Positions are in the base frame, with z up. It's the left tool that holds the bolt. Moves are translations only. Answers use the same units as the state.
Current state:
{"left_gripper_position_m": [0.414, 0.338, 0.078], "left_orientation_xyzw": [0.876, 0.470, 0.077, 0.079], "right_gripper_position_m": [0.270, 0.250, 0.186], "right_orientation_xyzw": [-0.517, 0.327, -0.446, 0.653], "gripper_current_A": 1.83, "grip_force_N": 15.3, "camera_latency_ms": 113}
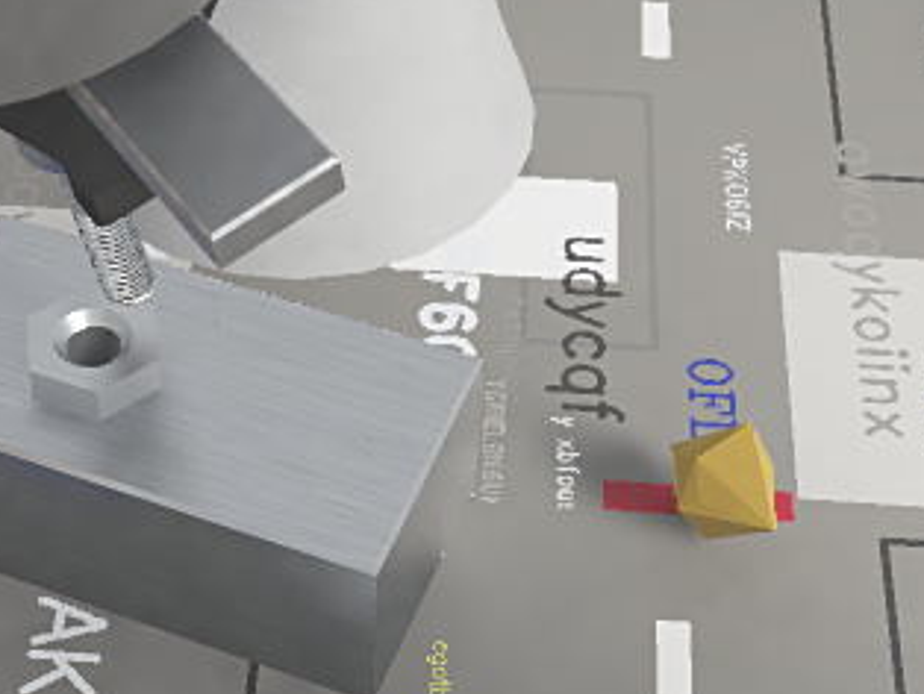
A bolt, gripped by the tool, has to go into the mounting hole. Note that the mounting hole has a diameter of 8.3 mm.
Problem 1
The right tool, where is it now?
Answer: [0.270, 0.250, 0.186]
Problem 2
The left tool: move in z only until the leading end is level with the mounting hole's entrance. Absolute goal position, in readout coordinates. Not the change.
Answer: [0.414, 0.338, 0.070]
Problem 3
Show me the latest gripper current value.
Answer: 1.83 A
